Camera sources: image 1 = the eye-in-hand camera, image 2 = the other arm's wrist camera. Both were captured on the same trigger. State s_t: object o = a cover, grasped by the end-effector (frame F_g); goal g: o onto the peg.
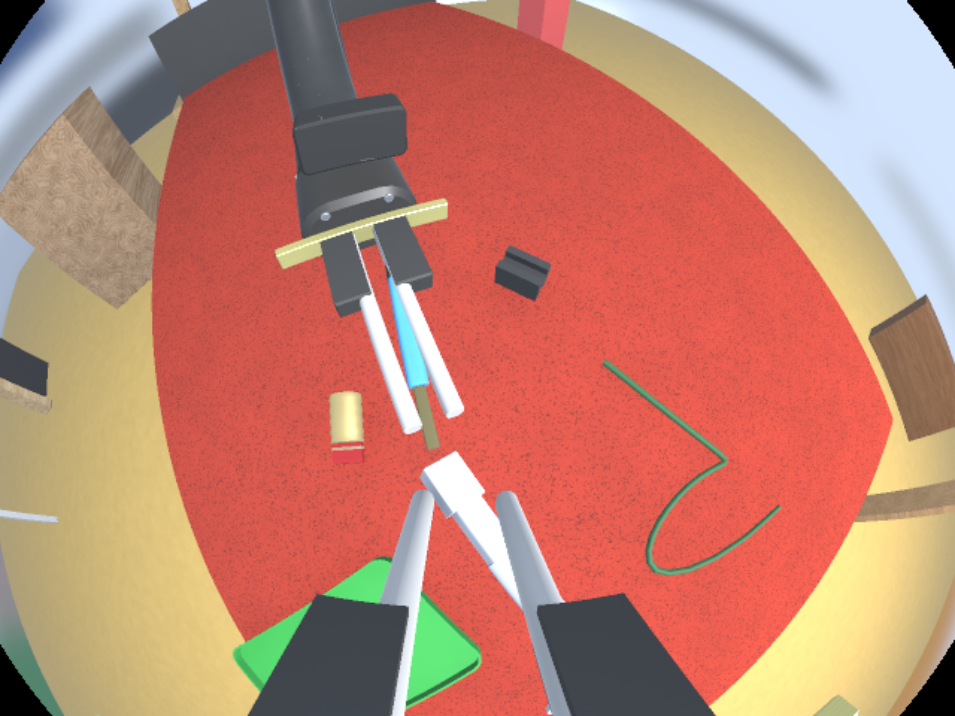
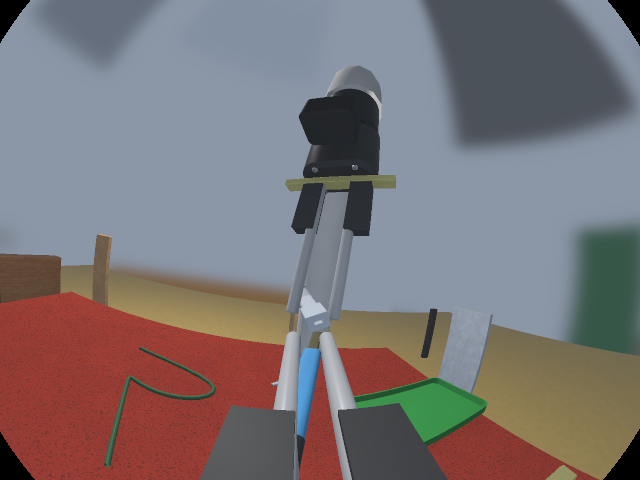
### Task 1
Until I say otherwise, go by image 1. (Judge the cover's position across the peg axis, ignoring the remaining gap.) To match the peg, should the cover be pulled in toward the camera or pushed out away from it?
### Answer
Pushed out
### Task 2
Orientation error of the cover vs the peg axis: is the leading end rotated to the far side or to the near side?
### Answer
Far side
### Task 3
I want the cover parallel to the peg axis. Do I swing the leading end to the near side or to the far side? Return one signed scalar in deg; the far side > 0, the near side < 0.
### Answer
-3.4
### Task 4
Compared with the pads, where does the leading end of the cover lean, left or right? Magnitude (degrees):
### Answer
Left, 35.3°
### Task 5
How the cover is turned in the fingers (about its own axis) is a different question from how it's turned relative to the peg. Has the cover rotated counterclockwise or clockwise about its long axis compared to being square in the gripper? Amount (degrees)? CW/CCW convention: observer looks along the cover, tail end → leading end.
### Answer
Clockwise, 15.9°
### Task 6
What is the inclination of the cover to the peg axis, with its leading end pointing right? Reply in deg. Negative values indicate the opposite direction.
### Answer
-19.4
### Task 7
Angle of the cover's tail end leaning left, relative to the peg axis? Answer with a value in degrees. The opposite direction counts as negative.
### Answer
-19.4
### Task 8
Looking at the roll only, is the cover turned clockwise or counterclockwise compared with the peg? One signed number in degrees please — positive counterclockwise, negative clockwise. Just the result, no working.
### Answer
-16.3
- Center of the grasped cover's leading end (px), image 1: (437, 464)
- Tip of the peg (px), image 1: (433, 448)
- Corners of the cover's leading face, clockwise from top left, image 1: (423, 468), (456, 450), (450, 460), (418, 477)
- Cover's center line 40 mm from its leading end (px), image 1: (503, 555)
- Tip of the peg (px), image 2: (317, 332)
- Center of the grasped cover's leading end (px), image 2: (318, 322)
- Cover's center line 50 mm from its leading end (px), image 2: (303, 298)
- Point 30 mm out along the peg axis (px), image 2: (321, 316)
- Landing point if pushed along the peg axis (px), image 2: (317, 326)
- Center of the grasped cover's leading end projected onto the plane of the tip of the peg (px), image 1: (433, 446)
